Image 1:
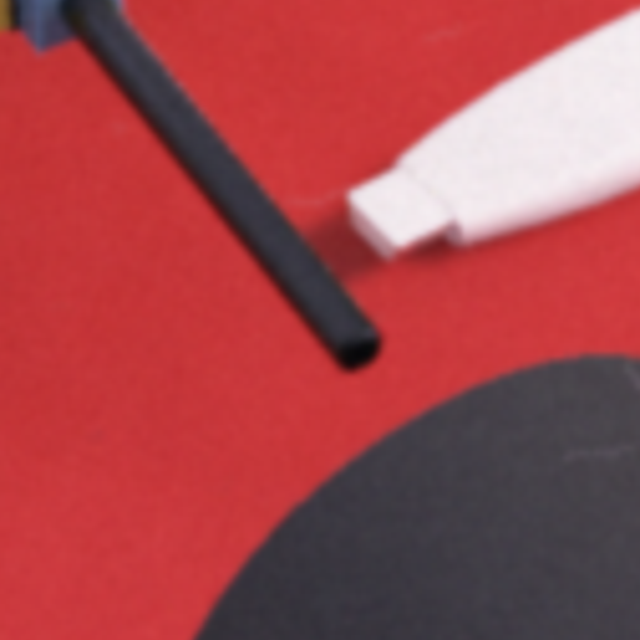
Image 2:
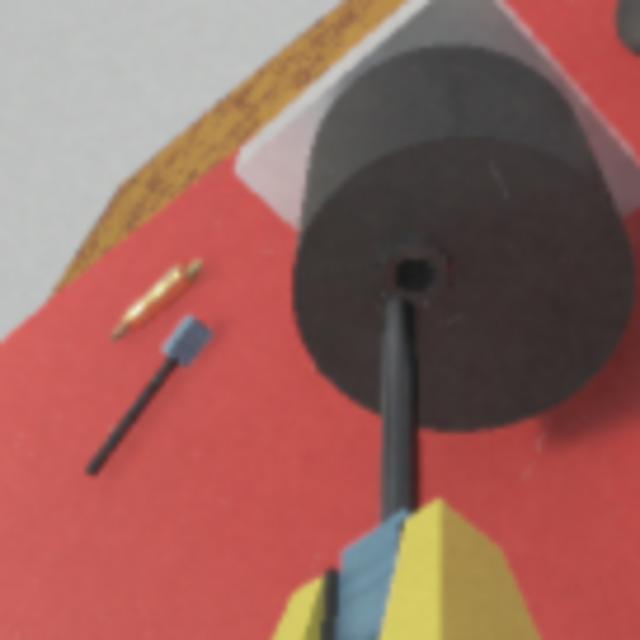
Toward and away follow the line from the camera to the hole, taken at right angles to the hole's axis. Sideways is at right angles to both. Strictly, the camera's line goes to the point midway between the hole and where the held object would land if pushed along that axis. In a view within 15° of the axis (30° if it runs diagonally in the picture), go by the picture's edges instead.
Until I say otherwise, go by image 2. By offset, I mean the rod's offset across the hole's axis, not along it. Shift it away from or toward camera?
Away
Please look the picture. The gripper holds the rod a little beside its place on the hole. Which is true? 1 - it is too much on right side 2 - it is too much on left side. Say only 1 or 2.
2
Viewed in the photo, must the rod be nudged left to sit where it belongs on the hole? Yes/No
No
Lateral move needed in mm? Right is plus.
2.6 mm
